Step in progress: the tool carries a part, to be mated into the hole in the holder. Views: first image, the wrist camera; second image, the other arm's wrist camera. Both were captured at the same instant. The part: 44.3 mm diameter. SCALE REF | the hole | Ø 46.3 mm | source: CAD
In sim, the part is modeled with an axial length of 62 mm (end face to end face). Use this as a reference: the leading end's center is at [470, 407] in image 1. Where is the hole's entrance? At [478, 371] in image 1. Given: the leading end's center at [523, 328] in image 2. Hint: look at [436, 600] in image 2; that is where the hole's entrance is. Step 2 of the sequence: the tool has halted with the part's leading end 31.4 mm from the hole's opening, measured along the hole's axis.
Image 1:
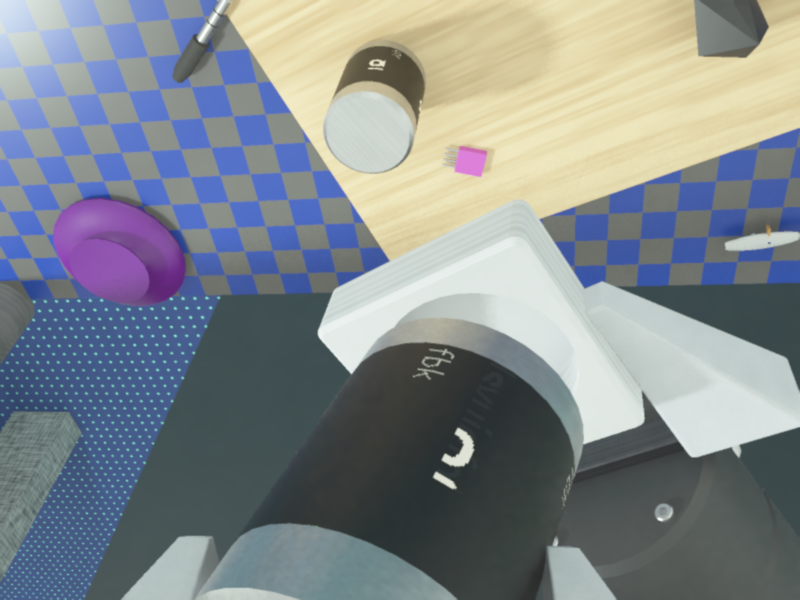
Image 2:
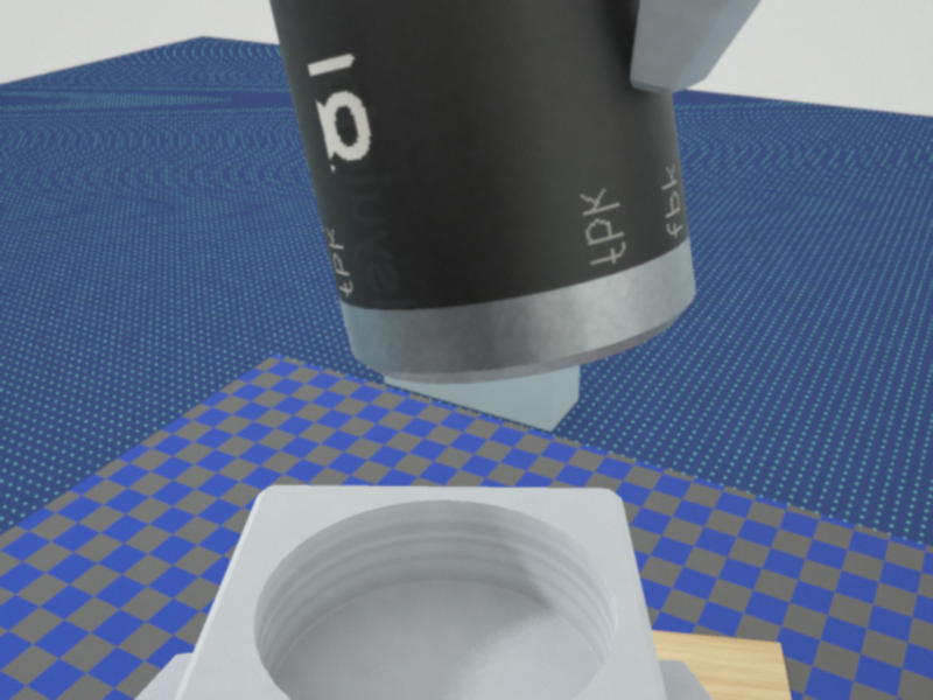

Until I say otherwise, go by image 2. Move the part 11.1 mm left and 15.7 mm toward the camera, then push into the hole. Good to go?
No. Tilt the part's back end 10.7 deg right and 8.3 deg toward the camera, pivoting on its leading end. Then make that move, and guide it straight in.

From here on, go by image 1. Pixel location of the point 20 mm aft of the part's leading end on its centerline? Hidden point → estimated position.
[432, 482]

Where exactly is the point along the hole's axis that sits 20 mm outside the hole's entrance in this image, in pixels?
[470, 433]

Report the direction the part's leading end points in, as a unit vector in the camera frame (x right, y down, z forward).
[0.38, -0.56, 0.73]

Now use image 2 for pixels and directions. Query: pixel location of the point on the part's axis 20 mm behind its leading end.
[495, 174]

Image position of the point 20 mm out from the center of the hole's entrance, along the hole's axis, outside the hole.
[433, 467]

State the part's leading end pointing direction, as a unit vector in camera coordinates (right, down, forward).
[0.19, 0.94, 0.28]

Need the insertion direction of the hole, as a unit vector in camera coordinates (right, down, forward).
[0.00, 0.90, 0.43]

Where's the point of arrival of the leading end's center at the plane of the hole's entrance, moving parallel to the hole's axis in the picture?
[518, 529]

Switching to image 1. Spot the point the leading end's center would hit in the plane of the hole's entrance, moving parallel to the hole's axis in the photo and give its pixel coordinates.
[483, 307]

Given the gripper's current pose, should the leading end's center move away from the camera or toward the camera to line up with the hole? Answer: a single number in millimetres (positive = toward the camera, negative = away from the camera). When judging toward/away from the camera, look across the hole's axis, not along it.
-19.2

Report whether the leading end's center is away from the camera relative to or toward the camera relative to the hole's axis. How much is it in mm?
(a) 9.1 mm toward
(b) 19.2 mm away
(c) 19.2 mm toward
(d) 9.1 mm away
c
